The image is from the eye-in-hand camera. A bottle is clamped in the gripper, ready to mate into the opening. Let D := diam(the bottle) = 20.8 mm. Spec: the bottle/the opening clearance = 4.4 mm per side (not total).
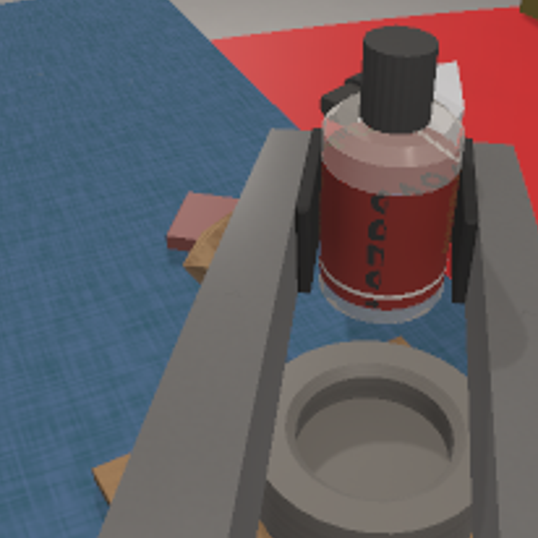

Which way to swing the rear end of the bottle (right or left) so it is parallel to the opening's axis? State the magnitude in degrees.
right, 2 degrees

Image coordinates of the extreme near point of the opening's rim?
(367, 491)

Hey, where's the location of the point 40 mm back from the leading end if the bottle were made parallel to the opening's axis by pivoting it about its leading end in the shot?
(408, 72)

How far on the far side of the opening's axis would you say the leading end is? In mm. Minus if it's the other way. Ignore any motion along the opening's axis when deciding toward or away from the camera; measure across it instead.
7.8

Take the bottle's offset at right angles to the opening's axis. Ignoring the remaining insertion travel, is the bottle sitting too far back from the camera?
Yes.

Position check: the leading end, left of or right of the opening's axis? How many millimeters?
left, 2.6 mm

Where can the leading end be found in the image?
(380, 288)

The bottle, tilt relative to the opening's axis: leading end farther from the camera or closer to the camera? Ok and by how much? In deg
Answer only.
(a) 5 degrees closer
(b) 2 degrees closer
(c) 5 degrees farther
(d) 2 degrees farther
d

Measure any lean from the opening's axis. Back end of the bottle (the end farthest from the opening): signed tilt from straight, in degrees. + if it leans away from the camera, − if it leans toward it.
-2°

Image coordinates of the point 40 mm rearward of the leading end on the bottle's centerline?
(398, 76)

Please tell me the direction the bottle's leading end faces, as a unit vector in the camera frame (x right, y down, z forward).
[-0.07, 0.80, 0.59]

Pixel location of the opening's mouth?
(376, 427)

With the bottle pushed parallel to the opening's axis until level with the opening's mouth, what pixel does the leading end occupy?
(366, 395)

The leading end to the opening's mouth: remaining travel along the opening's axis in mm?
26.9 mm

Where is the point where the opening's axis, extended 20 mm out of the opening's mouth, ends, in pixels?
(387, 351)

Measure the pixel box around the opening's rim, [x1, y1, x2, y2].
[296, 370, 455, 492]
